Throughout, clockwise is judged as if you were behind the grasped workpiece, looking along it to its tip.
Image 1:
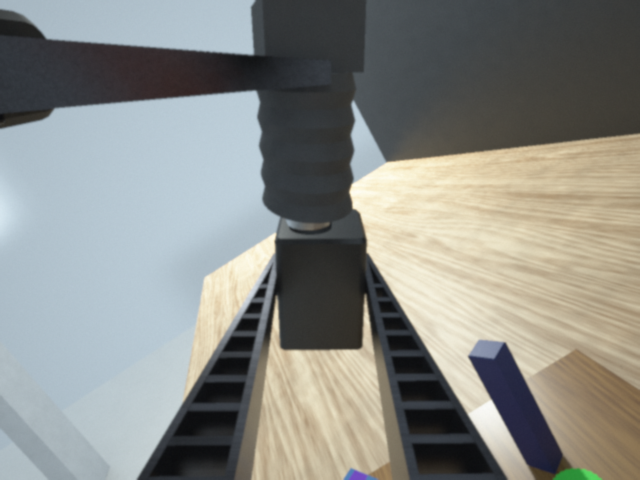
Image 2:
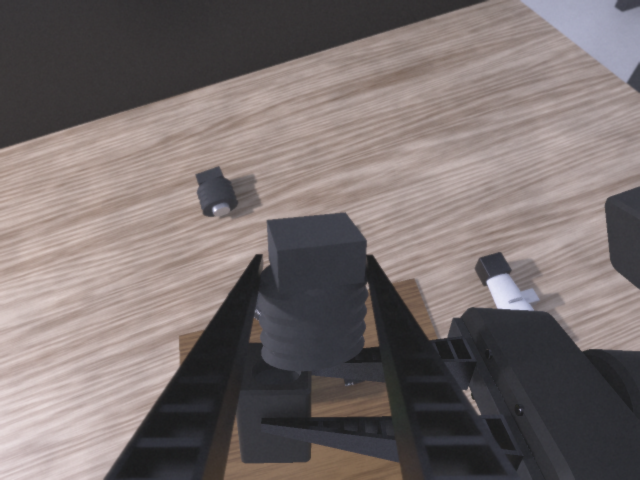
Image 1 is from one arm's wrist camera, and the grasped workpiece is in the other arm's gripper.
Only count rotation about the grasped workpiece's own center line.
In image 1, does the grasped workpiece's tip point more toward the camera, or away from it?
Away

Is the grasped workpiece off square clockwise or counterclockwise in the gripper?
Counterclockwise
